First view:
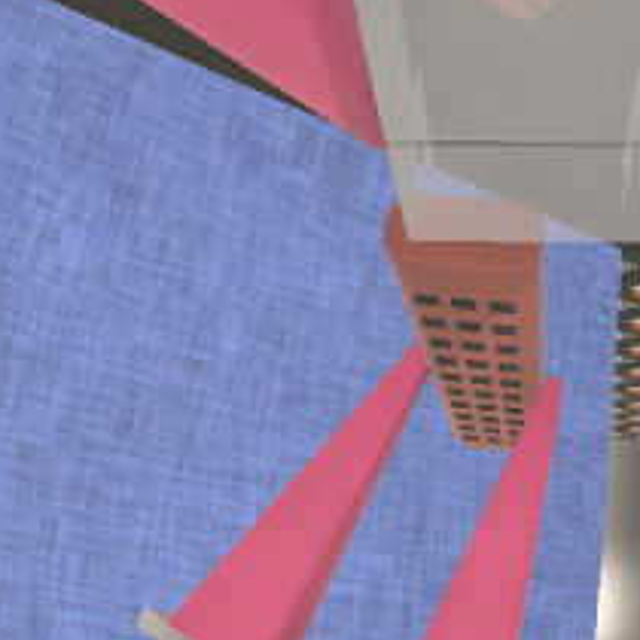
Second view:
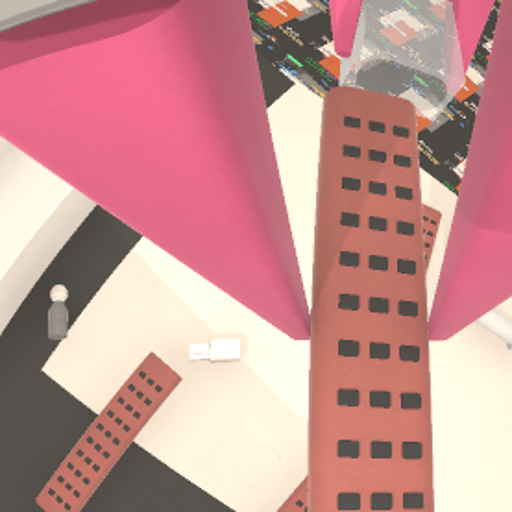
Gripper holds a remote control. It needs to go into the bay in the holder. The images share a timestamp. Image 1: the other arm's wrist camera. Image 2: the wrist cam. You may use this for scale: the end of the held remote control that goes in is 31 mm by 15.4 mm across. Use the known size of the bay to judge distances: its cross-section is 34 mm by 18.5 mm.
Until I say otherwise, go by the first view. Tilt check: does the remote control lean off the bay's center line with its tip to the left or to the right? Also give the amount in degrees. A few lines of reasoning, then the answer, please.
Tip at [462, 229]
50 mm back along its center line: [480, 330]
If it were straight, that would be at [476, 333]
The difference has a component of 4.2 px to the right
At about 4.09 px/mm, that's 4.2 / 4.09 = 1.0 mm
Its back end leans asin(1.0 / 50) = 1° that way, so its tip points to the left
Answer: left, 1°
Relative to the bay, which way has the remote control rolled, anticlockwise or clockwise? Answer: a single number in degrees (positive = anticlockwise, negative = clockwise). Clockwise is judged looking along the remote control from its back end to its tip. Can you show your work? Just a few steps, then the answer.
Across its tip, its midline runs from [387, 222] to [540, 236]
Matched to the bay, that would run from [386, 229] to [540, 229]
So it's rolled about 6° anticlockwise
Answer: 6
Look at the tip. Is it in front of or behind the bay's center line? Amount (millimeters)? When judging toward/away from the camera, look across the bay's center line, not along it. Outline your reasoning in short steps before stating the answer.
The first view: tip at [462, 229], bay at [528, 182]
The second view: tip at [369, 106], bay at [401, 85]
Let g be the gap along the axis, d the offset away from the first view's camera, and s the offset to the right in the first view
s ≈ -12.4 mm
In the first view it looks 9.0 mm out along the axis: 0.55 g - 0.83 d - 0.06 s = 9.0
In the second view it looks 6.7 mm out along the axis: 0.66 g + 0.64 d + 0.4 s = 6.7
Solving: g = 16.6 mm, d = 1.1 mm
Answer: behind, 1.1 mm
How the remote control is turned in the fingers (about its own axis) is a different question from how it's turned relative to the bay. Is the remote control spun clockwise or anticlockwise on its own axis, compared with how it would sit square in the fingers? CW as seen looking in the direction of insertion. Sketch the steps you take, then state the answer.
Across its tip, its midline runs from [387, 222] to [540, 236]
Square in the fingers, that would run from [395, 204] to [534, 256]
So it's rolled about 17° clockwise
Answer: clockwise
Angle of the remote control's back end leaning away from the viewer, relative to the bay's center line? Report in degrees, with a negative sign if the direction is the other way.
1
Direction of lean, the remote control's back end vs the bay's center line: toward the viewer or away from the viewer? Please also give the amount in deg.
away, 1°
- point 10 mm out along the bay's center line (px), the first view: [527, 212]
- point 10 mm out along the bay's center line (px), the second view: [402, 103]
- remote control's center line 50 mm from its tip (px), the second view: [369, 228]
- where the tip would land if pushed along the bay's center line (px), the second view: [369, 75]
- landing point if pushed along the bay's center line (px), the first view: [456, 181]
